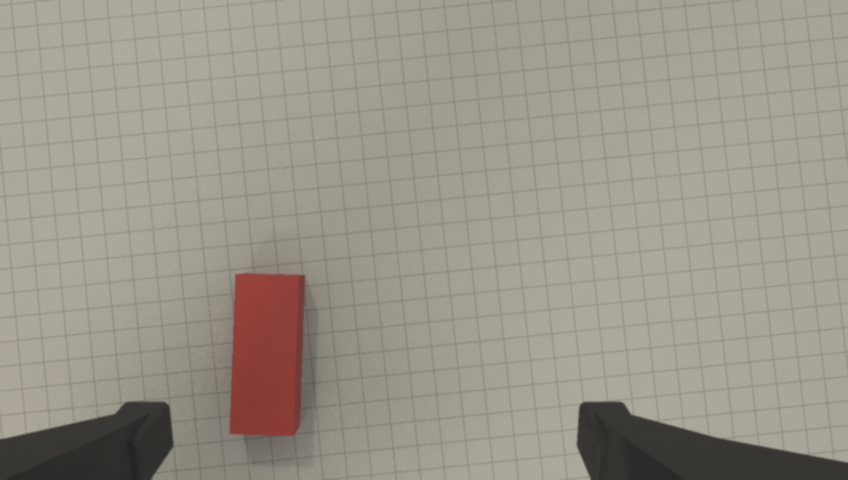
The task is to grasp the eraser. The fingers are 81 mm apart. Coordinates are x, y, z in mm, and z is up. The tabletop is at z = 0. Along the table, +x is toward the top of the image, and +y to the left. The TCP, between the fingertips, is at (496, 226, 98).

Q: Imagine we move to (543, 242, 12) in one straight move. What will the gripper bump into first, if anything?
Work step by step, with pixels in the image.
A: Path of the gripper's tip: (374, 425) to (346, 215)
Height above the table: 98 mm to 12 mm
Nothing is in the way.
Answer: Nothing
